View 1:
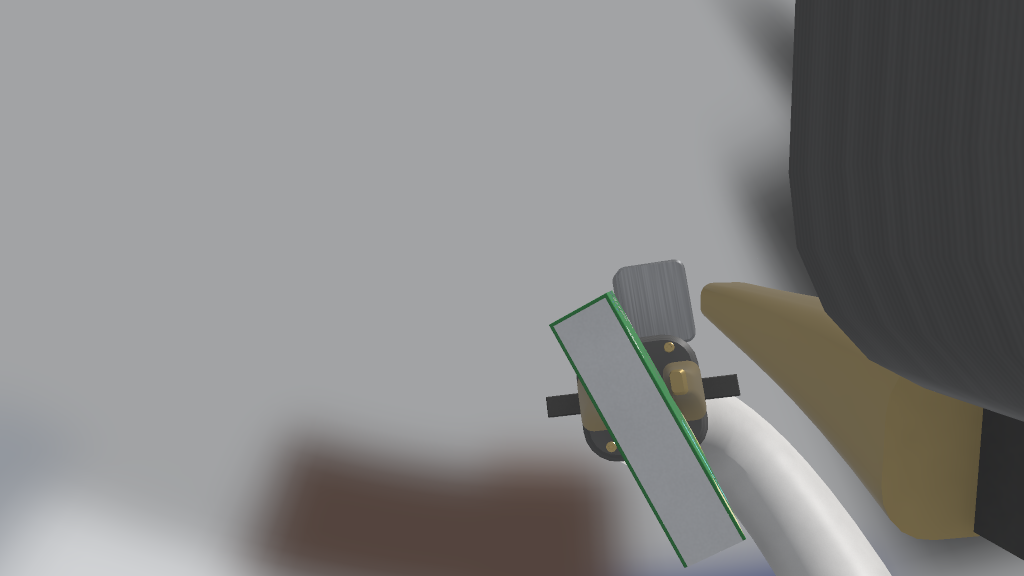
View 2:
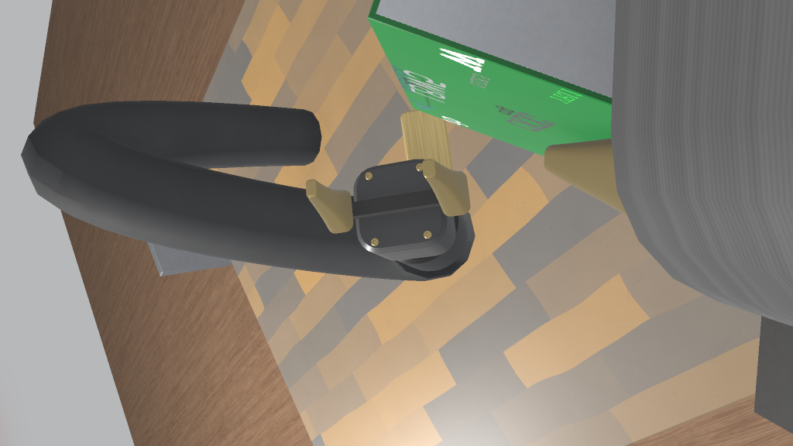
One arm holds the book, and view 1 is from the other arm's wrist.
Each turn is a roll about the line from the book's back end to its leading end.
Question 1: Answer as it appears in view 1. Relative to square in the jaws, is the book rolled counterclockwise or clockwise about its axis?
counterclockwise
